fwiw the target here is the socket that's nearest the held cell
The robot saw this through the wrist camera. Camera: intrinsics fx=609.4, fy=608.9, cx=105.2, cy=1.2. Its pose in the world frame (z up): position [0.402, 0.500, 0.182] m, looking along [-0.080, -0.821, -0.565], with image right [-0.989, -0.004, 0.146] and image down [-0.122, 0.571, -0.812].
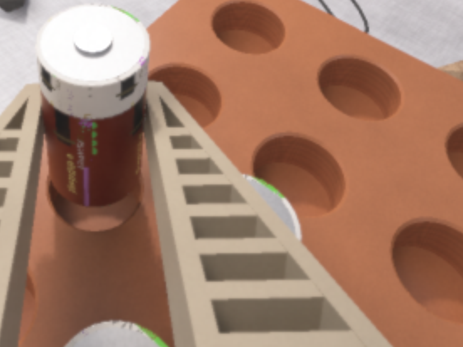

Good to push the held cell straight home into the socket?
Yes. It's lined up and straight, so guide it straight in.
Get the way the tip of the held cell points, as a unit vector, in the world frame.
[-0.14, -0.12, -0.98]
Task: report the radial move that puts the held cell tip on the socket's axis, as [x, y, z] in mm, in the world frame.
[0.0, 0.1, 0.0]
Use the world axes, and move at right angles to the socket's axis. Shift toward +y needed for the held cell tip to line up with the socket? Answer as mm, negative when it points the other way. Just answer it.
0.1
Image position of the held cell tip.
[95, 165]
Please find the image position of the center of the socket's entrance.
[94, 185]
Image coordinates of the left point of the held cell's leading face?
[49, 166]
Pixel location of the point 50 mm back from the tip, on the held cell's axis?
[92, 41]
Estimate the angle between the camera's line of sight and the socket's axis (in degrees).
29 degrees
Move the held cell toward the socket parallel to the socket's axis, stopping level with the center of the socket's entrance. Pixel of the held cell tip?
[95, 184]
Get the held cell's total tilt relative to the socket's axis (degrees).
2 degrees
